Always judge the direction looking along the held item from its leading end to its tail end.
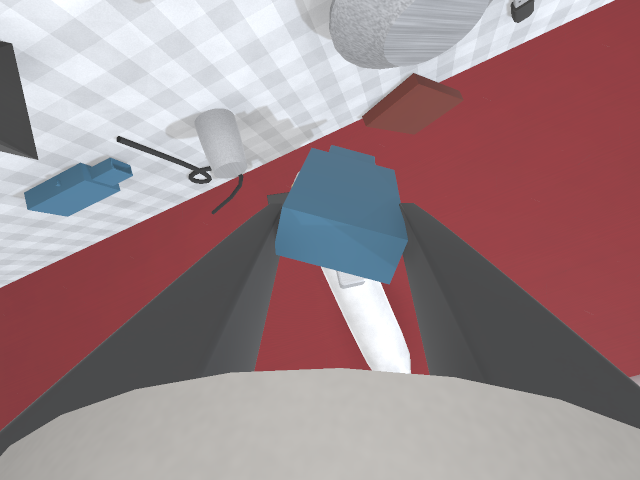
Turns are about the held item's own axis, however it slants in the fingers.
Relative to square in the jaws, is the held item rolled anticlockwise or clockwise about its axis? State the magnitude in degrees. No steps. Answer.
anticlockwise, 15°
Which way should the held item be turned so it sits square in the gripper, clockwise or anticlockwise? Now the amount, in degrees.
clockwise, 15°
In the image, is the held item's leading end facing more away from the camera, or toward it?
away
